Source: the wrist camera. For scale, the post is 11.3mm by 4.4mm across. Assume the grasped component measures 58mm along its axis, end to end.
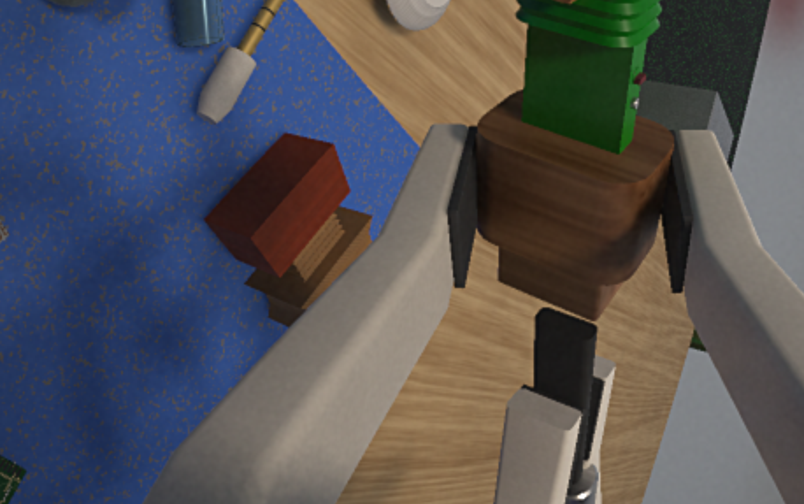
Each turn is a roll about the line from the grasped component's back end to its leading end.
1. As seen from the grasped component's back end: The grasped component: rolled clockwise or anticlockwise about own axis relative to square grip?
Clockwise
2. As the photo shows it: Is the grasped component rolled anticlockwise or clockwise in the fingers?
Clockwise
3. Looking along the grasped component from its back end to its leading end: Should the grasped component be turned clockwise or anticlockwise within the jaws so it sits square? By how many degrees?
Anticlockwise, 26 degrees
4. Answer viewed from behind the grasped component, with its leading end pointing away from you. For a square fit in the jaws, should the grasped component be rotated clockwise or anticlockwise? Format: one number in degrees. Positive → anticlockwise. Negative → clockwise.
26
